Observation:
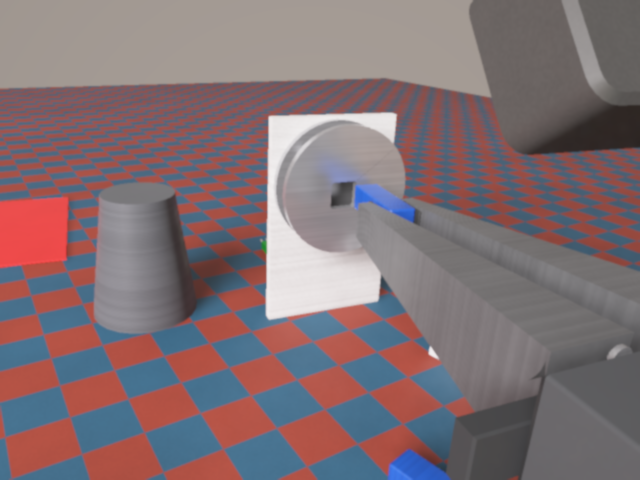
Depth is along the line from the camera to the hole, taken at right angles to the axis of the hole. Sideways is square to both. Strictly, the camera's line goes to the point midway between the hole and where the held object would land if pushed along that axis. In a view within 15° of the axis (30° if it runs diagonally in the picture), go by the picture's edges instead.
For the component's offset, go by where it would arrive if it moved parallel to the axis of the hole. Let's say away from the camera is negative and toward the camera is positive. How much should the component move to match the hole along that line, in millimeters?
+7.8 mm
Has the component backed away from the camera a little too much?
Yes
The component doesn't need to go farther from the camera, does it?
No, it doesn't.
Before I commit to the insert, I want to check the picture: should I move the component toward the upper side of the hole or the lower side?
Move it toward the lower side in the picture.
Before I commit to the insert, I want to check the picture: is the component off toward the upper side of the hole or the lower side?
It's off toward the upper side in the picture.
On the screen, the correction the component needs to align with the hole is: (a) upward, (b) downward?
(b) downward
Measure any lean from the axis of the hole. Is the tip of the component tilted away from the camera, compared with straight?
Yes
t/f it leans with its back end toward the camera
true
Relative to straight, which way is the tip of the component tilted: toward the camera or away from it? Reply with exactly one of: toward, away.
away
